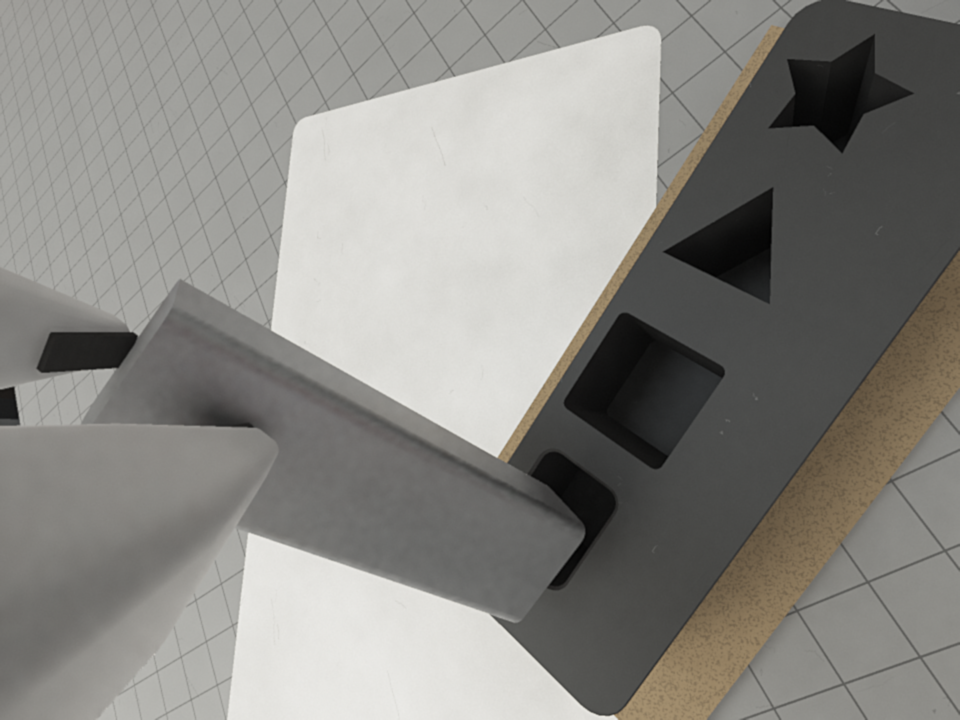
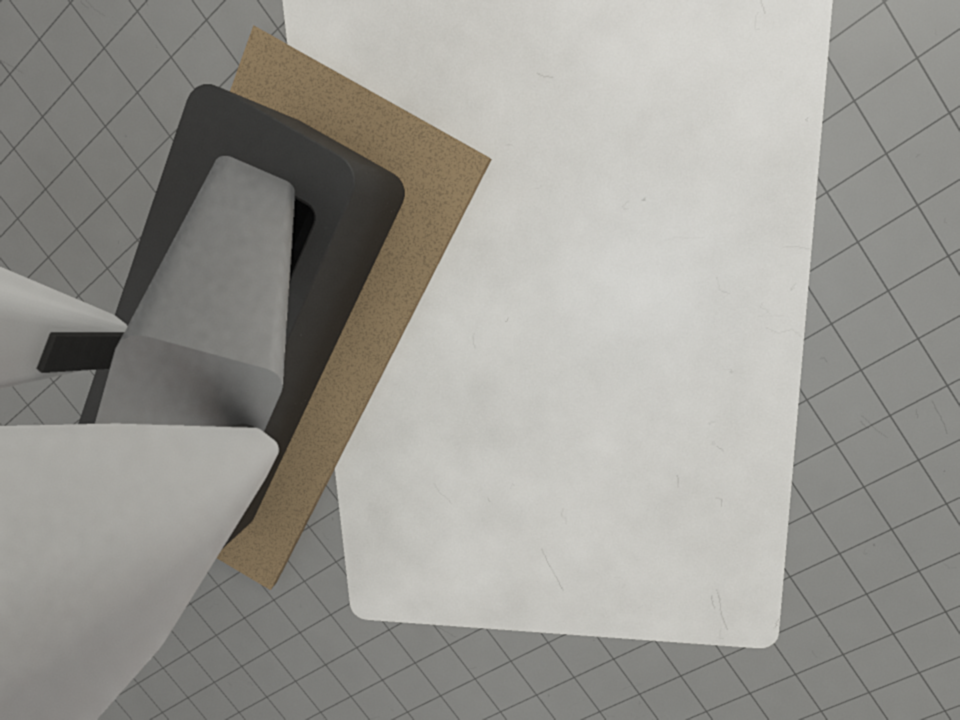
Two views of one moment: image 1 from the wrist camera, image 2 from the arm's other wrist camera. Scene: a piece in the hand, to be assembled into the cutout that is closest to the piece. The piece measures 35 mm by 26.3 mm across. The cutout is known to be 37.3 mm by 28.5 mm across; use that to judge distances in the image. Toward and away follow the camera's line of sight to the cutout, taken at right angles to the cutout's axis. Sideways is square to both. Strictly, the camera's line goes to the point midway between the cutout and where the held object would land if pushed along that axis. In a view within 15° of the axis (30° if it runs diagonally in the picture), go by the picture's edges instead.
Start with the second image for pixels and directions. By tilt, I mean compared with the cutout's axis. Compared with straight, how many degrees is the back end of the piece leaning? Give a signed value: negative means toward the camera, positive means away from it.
-25°
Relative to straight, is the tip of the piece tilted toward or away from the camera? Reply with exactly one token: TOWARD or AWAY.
AWAY
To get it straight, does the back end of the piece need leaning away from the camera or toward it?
Away from the camera
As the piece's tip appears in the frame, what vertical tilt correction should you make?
Tip tilted down
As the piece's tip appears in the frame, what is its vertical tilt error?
Tip tilted up
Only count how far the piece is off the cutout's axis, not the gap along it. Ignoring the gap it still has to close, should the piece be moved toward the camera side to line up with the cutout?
No
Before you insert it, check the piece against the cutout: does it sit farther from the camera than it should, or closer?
Closer
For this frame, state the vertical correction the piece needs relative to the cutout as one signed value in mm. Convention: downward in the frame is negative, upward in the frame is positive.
-7.8 mm
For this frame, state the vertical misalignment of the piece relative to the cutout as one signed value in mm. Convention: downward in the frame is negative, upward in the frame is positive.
+7.8 mm
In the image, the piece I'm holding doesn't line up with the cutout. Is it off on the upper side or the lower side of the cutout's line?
upper
